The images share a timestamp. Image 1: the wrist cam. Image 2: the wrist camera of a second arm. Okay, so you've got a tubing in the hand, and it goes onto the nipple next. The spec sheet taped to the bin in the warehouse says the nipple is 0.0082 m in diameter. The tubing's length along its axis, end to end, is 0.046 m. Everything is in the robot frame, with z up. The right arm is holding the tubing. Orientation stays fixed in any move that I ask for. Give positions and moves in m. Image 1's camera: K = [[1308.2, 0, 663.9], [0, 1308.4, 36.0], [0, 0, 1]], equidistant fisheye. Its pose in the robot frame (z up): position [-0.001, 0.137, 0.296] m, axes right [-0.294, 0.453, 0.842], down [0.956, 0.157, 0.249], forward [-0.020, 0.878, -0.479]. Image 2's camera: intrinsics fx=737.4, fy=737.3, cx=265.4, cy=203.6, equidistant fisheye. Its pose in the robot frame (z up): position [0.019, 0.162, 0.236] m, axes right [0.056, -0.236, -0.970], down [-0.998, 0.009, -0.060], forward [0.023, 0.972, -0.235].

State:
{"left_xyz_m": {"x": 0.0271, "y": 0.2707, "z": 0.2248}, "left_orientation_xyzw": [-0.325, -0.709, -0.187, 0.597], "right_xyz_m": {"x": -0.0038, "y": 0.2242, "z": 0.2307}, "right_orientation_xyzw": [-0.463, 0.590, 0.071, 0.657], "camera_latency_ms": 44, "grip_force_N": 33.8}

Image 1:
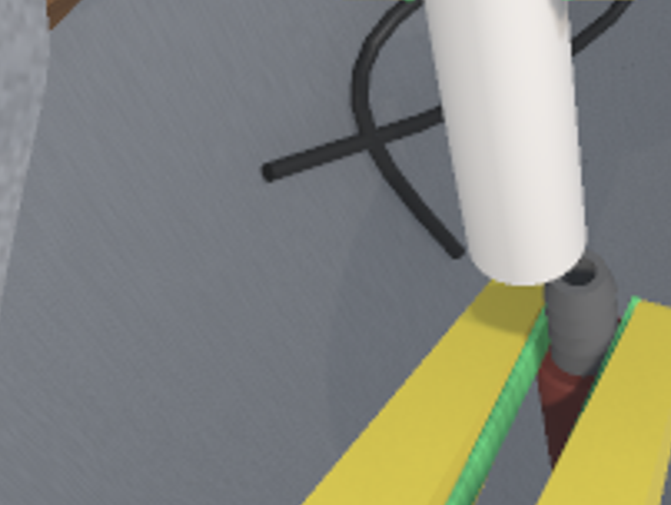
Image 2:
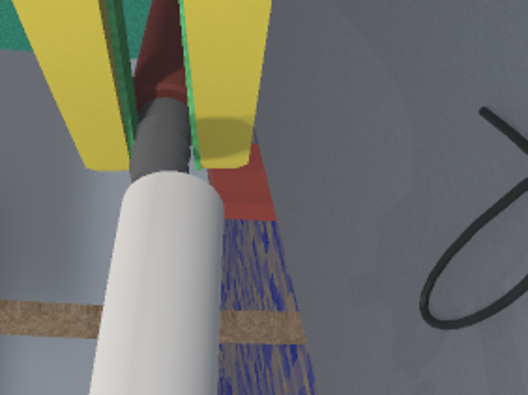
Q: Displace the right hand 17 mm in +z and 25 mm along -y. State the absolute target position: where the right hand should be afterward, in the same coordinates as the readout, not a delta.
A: {"x": -0.0038, "y": 0.1992, "z": 0.2477}
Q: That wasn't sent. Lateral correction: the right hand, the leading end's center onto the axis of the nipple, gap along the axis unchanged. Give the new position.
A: {"x": -0.0071, "y": 0.2278, "z": 0.2330}
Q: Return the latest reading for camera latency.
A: 44 ms
